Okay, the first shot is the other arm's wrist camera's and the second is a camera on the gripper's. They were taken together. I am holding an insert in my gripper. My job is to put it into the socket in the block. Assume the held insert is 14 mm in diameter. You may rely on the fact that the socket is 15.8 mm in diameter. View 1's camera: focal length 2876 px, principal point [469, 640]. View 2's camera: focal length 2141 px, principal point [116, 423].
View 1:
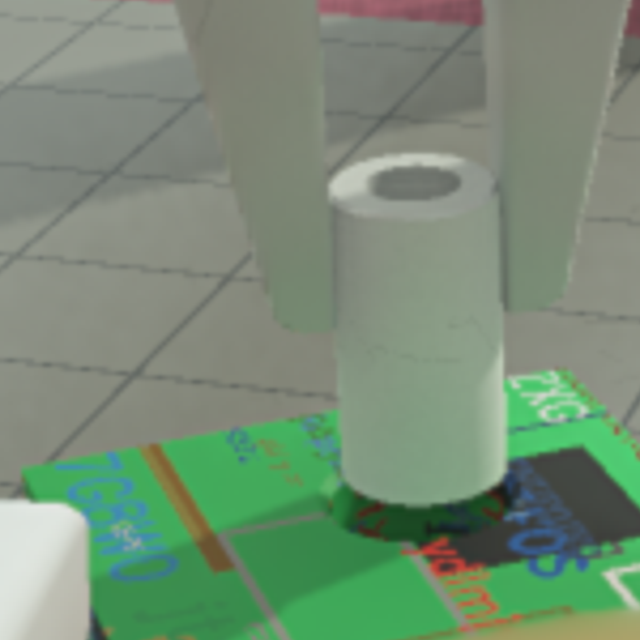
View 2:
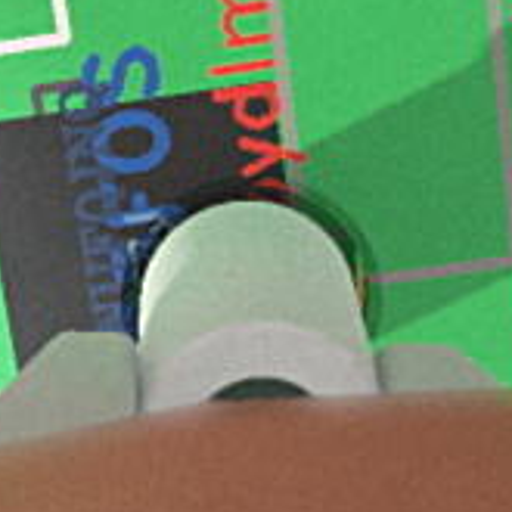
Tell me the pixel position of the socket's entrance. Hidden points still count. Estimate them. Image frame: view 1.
[419, 493]
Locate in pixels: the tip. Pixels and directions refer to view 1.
[424, 466]
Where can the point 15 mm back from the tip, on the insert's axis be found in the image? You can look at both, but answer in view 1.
[417, 304]
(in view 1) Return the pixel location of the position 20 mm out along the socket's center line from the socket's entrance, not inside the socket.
[410, 277]
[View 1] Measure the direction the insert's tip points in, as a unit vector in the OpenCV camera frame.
[0.03, 0.86, 0.50]
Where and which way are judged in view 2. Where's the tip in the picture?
[247, 304]
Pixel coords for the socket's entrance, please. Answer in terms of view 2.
[251, 303]
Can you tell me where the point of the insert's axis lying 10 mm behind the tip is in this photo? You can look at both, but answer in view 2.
[252, 353]
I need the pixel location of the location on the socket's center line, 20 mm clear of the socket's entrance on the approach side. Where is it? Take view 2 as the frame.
[263, 405]
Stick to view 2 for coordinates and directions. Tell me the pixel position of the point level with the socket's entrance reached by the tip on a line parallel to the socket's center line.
[246, 291]
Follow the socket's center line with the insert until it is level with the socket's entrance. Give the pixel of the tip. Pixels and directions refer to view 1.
[425, 497]
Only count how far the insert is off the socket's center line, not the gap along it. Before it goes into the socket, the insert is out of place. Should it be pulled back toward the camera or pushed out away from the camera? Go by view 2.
Pushed out
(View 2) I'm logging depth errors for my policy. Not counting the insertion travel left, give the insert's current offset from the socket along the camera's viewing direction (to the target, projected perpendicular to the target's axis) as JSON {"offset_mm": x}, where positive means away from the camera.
{"offset_mm": -0.9}
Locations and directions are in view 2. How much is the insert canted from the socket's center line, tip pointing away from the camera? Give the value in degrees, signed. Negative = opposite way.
0
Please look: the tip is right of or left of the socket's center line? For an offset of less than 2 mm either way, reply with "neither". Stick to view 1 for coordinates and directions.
neither
